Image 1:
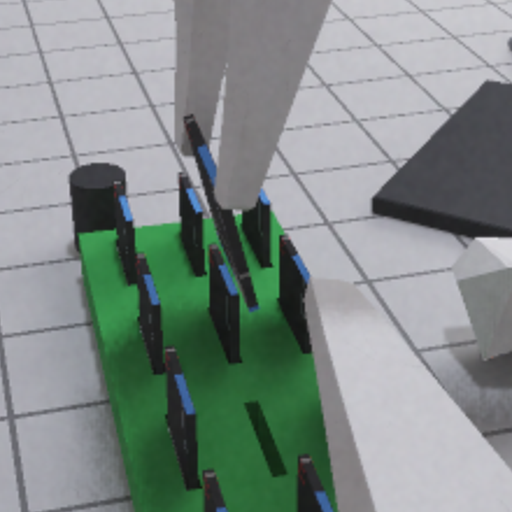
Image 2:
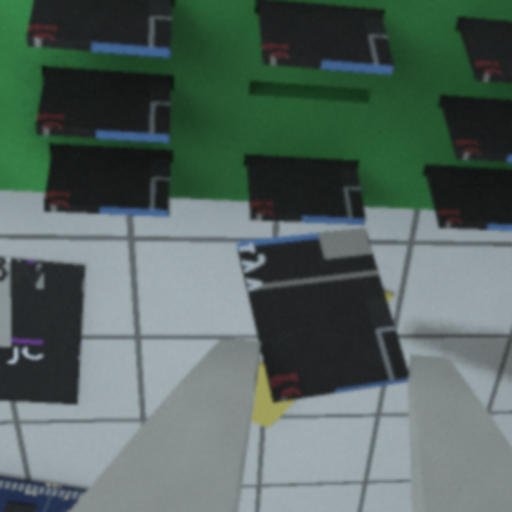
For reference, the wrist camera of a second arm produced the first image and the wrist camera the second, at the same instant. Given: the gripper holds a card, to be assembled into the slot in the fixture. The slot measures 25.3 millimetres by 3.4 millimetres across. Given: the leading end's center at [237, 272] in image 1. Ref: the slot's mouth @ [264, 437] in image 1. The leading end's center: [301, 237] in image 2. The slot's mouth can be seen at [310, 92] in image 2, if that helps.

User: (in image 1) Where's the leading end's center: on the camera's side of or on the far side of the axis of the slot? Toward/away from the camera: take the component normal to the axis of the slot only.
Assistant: Far side

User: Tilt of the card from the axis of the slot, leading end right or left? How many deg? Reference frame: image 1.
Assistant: 11° right

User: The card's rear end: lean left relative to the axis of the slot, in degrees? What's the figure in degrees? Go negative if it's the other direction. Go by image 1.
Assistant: 11

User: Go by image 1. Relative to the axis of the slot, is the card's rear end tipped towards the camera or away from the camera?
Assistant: Towards

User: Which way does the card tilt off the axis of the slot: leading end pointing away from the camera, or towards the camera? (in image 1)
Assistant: Away

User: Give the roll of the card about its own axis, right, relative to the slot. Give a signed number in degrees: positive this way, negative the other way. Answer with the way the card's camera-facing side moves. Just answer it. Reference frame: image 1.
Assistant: 1

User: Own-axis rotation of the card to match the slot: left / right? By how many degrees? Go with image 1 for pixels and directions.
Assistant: 1° left

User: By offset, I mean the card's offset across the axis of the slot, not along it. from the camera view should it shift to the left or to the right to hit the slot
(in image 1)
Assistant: to the right

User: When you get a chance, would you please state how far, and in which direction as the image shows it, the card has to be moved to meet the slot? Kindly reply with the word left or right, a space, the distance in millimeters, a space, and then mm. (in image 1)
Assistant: right 6 mm
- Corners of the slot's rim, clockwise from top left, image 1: [243, 402], [258, 400], [288, 474], [272, 477]
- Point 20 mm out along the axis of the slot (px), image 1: [265, 363]
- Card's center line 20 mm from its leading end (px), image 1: [217, 198]
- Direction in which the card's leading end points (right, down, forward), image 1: [0.23, 0.70, 0.67]
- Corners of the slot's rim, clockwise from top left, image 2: [249, 80], [371, 89], [369, 103], [248, 94]
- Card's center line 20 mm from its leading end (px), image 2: [326, 330]
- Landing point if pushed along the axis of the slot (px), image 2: [287, 110]
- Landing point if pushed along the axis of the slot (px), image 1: [238, 428]
